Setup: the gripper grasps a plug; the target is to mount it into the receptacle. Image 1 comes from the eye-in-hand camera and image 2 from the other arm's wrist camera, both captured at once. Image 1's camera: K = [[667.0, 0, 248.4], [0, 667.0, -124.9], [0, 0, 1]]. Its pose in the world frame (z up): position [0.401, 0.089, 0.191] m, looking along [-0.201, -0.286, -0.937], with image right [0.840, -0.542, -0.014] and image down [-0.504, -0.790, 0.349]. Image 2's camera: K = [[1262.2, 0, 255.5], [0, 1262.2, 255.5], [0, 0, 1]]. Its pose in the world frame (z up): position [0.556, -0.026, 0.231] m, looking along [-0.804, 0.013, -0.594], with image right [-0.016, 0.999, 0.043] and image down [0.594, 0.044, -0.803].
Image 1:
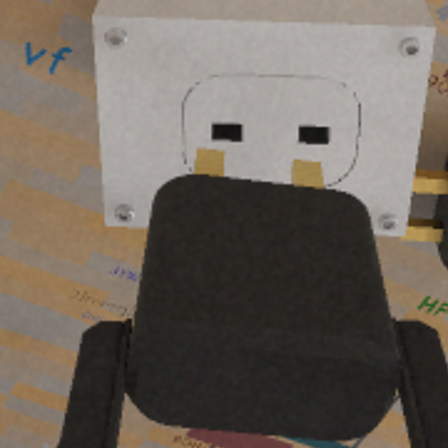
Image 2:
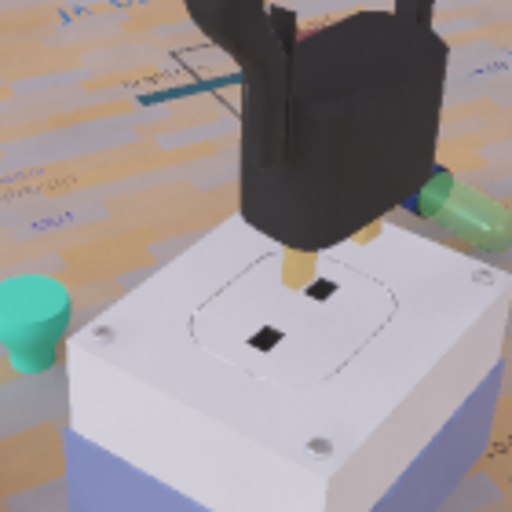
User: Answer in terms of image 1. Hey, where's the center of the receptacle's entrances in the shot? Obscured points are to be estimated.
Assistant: [270, 133]
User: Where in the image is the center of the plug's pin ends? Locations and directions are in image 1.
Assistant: [257, 160]
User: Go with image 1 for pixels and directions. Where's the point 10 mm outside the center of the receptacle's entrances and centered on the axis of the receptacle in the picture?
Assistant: [271, 163]
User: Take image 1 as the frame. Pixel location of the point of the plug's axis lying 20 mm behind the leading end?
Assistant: [259, 236]
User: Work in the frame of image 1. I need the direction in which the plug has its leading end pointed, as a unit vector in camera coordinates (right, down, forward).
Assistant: [0.00, -0.36, 0.93]
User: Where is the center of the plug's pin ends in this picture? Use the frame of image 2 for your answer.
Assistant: [332, 259]
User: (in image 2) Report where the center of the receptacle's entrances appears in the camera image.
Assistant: [294, 313]
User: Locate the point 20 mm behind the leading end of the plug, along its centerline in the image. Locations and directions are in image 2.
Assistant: [338, 181]
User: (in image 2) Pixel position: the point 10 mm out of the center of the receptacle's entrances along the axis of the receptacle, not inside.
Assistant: [297, 277]
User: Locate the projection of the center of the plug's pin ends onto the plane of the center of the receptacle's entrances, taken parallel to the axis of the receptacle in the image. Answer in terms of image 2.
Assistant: [326, 317]
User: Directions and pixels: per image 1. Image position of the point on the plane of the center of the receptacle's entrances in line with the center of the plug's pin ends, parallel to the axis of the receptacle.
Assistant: [257, 112]
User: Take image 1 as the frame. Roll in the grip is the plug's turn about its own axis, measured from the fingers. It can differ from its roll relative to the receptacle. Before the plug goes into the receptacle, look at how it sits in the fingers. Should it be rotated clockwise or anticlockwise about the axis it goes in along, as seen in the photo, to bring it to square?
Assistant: It should be rotated anticlockwise.
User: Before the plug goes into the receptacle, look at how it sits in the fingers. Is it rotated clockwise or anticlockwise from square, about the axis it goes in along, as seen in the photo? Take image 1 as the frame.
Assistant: It's rotated clockwise from square.
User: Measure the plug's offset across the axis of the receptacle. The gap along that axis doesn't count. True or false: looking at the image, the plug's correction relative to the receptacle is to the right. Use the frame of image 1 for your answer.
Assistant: True
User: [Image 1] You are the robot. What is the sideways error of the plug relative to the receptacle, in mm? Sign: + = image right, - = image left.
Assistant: -3.1 mm
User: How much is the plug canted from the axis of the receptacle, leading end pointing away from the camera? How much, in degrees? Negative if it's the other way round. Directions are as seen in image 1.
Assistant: -1
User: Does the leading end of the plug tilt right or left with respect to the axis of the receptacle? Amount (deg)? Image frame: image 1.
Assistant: 1° left
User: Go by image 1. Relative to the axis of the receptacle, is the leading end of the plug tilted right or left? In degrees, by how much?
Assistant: 1° left
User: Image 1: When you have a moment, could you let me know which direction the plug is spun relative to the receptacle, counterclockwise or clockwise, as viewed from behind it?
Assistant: Clockwise
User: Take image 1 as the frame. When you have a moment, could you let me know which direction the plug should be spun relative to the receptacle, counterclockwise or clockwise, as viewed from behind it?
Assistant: Counterclockwise
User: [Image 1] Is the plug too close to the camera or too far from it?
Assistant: Too close
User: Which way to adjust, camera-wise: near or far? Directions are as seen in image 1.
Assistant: Far.
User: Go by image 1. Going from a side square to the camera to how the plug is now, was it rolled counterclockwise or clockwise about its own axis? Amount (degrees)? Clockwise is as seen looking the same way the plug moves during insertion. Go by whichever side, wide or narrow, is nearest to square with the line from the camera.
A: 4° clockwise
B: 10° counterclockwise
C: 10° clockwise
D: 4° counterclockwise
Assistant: C
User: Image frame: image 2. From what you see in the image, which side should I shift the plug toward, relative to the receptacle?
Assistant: The left
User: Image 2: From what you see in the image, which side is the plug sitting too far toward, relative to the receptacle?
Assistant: The right
